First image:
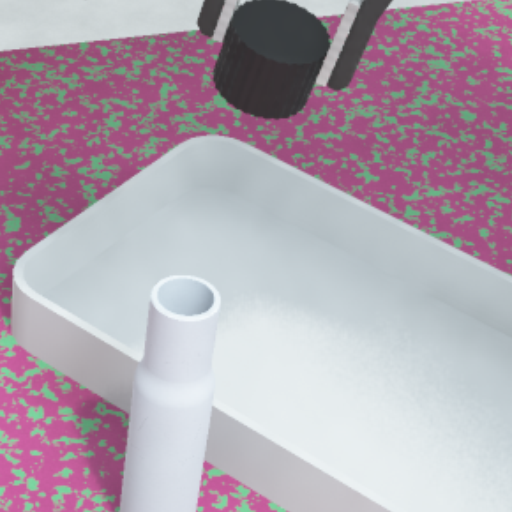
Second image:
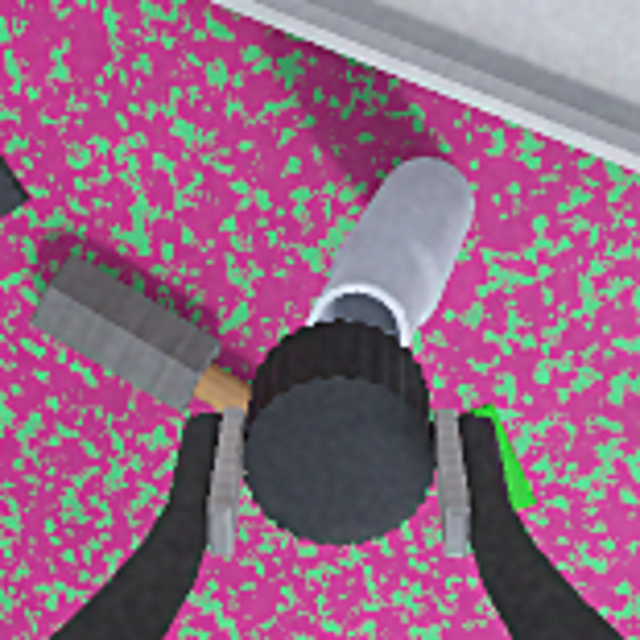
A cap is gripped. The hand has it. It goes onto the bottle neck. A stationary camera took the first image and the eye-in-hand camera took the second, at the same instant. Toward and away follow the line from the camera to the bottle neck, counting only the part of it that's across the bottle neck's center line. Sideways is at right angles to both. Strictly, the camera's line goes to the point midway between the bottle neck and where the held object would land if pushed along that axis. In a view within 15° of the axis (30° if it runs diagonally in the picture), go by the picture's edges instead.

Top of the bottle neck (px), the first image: (185, 296)
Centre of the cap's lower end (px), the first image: (260, 85)
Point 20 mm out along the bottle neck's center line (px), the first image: (195, 222)
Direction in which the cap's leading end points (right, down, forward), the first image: [-0.19, 0.63, 0.75]
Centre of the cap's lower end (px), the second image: (339, 401)
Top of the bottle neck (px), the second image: (357, 333)
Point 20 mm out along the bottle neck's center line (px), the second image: (329, 385)
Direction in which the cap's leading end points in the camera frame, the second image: [0.02, -0.49, 0.87]
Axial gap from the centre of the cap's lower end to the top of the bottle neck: 49.0 mm
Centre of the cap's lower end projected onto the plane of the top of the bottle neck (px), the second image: (407, 266)
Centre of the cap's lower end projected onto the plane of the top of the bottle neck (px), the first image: (230, 276)
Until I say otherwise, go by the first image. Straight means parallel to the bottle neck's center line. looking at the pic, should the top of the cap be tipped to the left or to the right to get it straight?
left
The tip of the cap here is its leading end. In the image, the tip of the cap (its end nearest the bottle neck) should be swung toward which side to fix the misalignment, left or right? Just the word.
right
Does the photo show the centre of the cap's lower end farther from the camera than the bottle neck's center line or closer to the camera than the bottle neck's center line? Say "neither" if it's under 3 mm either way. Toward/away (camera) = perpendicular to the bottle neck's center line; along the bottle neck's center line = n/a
Farther
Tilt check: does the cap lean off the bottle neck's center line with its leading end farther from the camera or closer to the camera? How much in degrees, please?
Farther, 6 degrees
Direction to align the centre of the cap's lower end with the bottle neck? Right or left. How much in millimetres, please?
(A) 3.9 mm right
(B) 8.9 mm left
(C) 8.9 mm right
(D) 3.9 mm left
B
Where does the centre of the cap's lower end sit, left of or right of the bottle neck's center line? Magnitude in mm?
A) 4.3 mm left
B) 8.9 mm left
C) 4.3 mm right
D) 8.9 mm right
D
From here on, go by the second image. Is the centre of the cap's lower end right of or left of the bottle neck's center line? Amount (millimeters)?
Right, 1.9 mm
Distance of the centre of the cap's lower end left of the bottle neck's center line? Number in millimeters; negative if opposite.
-1.9
